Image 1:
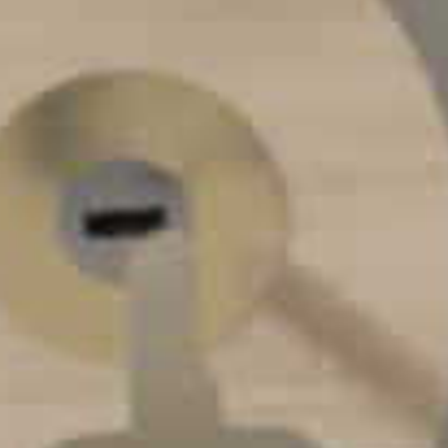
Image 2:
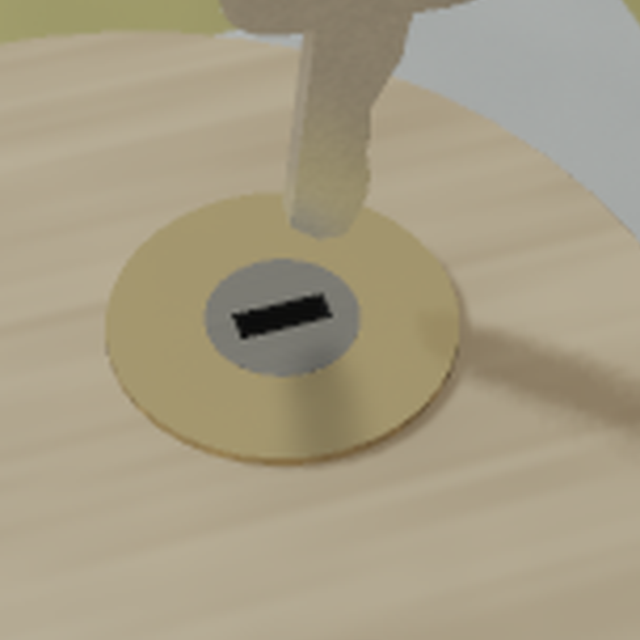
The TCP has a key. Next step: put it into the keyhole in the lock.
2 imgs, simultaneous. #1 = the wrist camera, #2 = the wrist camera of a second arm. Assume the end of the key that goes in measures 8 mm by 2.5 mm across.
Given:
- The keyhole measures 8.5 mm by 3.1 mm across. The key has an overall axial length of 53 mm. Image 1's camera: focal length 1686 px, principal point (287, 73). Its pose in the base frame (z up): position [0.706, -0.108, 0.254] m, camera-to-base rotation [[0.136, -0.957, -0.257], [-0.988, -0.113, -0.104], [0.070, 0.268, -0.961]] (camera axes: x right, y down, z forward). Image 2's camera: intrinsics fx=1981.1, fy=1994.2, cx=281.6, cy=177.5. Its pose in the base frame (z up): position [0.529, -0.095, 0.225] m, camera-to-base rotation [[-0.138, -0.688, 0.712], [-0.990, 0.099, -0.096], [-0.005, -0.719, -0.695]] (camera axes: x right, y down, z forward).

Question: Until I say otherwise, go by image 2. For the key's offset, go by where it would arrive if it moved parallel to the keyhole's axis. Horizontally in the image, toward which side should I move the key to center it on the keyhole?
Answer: The left.
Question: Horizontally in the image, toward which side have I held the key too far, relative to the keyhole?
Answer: The right.
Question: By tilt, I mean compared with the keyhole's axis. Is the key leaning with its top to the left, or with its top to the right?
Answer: Top to the right
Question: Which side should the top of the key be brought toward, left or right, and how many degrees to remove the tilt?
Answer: Left, 4.3°
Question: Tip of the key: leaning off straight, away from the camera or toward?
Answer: Away
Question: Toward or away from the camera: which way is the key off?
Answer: Away from the camera
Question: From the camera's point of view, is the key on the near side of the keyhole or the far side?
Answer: The far side.
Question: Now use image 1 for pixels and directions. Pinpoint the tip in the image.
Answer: (170, 242)
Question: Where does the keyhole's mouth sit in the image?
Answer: (125, 223)
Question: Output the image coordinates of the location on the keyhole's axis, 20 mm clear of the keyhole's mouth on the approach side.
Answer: (120, 302)
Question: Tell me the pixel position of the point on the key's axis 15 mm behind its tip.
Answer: (174, 335)
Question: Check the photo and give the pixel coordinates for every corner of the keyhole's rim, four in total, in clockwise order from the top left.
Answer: (81, 211), (167, 206), (168, 235), (83, 239)
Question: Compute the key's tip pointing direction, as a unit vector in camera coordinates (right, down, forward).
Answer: [-0.09, -0.46, 0.88]
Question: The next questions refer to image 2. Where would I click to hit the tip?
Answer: (328, 225)
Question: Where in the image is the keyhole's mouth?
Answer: (282, 316)
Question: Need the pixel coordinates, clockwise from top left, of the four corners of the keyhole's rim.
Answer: (231, 315), (322, 293), (333, 317), (241, 340)
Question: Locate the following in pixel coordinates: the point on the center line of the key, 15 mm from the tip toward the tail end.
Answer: (344, 122)
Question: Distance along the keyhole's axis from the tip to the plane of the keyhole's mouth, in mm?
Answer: 9 mm
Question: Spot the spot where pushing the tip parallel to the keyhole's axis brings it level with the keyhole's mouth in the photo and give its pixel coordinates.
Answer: (326, 295)
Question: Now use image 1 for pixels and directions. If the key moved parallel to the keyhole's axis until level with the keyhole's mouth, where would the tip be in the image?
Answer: (170, 209)
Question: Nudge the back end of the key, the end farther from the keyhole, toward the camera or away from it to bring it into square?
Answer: Toward the camera
